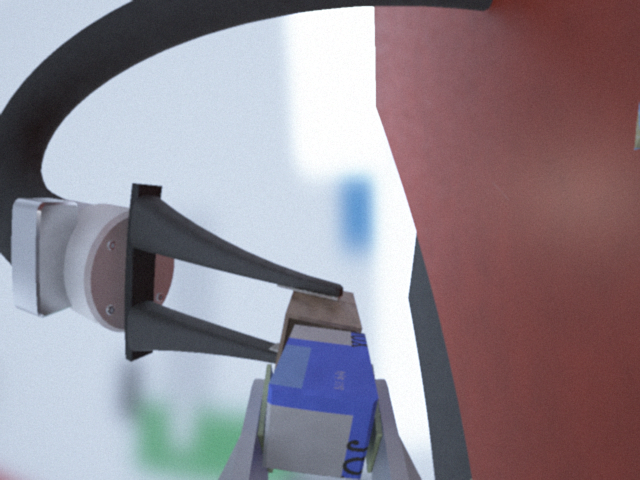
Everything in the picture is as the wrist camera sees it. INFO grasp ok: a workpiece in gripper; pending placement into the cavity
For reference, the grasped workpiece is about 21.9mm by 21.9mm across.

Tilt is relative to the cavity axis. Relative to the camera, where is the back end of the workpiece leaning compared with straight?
Toward the camera

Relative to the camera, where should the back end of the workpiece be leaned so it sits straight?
Away from the camera
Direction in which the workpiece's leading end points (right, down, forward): [0.06, -0.05, 1.00]
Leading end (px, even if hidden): (325, 360)
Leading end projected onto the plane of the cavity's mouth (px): (325, 349)

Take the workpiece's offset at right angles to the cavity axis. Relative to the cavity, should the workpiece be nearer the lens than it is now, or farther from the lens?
Farther

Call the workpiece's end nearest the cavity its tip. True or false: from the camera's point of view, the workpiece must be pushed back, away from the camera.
True
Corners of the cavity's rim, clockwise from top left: (288, 317), (357, 331), (341, 390), (276, 377)
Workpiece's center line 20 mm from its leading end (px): (322, 387)
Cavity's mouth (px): (316, 355)
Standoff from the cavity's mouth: 8.6 mm
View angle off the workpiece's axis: 22°
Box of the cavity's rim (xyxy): [276, 317, 357, 390]

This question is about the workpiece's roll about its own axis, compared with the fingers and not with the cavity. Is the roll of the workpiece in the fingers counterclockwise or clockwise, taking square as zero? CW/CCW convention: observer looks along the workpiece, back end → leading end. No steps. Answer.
Clockwise
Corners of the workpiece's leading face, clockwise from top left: (297, 326), (361, 334), (352, 391), (291, 383)

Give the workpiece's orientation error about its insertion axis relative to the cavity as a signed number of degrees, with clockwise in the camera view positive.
-5°

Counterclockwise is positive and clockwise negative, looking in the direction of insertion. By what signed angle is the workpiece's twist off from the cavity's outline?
+5°
